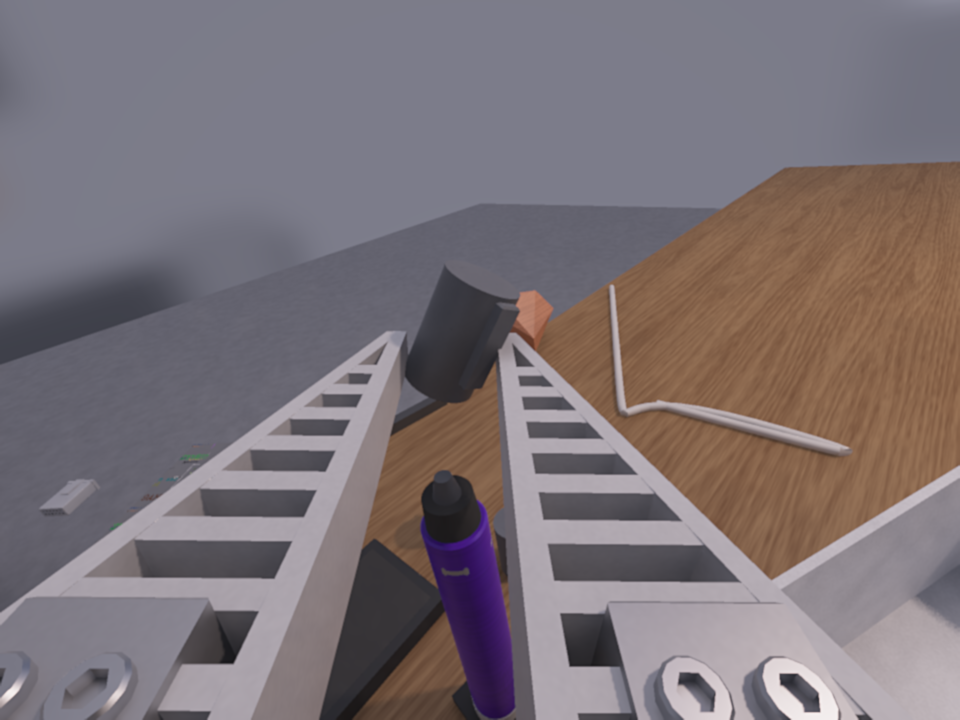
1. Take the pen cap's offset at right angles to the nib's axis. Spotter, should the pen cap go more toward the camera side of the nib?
Yes
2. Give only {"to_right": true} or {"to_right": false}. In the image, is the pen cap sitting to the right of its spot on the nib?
{"to_right": true}
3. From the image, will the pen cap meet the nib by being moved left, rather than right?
Yes
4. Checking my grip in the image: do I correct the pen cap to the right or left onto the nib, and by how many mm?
Left, 4.3 mm
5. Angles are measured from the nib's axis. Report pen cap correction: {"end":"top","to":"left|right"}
{"end":"top","to":"left"}
